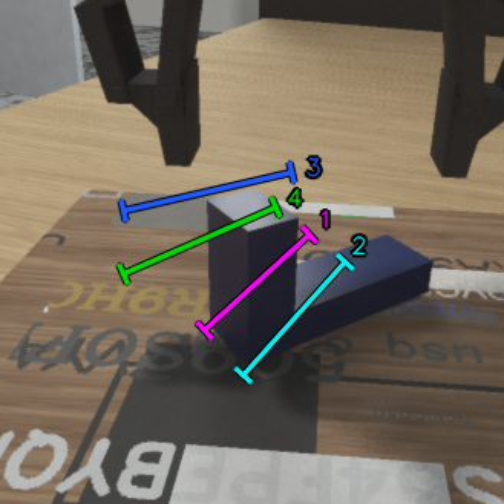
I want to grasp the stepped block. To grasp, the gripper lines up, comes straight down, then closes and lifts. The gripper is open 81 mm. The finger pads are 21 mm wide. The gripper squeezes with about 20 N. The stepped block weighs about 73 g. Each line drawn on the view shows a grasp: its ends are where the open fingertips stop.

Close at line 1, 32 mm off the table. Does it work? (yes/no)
yes
